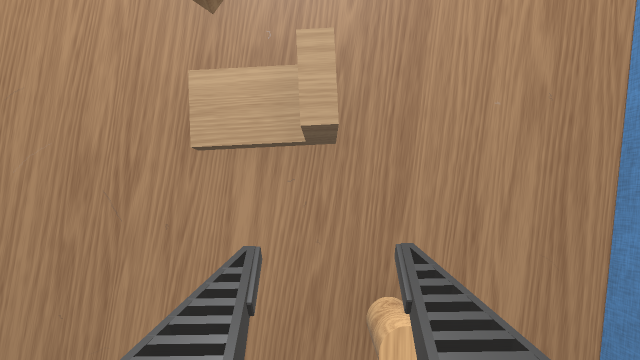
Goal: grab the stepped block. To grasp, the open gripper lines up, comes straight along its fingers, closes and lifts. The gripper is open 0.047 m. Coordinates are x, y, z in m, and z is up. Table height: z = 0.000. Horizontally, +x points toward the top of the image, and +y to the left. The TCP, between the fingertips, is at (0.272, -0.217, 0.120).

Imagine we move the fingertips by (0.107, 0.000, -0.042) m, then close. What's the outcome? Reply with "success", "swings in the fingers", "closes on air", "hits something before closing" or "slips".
closes on air
